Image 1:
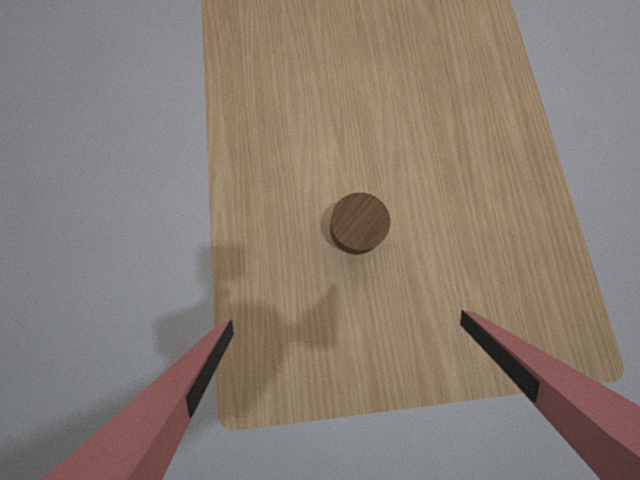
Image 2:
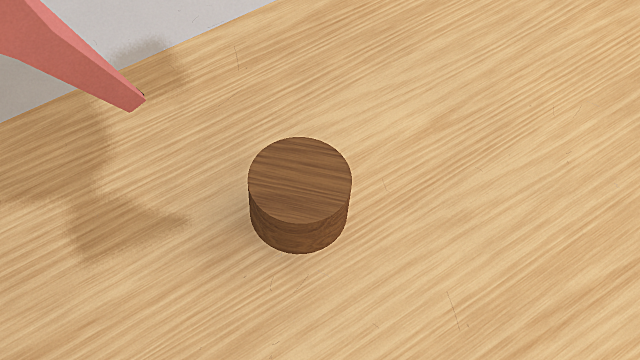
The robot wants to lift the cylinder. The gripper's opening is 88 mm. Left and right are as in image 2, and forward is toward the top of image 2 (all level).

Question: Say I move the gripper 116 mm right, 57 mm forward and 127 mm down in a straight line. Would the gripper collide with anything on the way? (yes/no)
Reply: no
